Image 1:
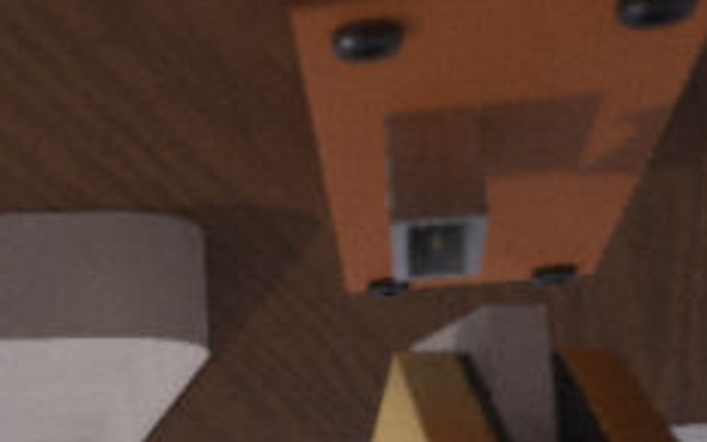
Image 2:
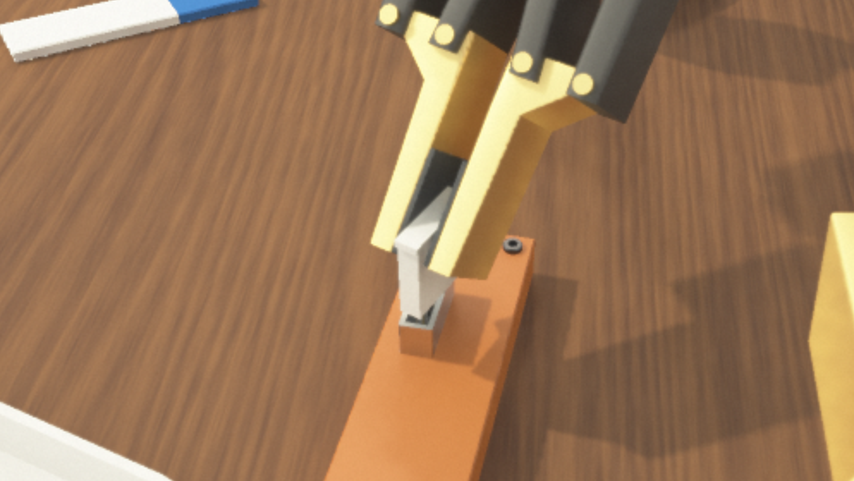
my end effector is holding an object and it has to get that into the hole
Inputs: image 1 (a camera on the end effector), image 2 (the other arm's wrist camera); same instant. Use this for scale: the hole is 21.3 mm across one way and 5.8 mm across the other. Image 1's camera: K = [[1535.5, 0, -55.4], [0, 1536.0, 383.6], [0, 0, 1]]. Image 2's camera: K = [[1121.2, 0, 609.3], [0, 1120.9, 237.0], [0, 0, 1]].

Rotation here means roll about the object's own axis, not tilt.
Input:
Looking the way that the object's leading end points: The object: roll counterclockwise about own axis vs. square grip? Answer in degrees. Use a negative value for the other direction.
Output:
0
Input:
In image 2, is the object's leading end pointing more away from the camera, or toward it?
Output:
away
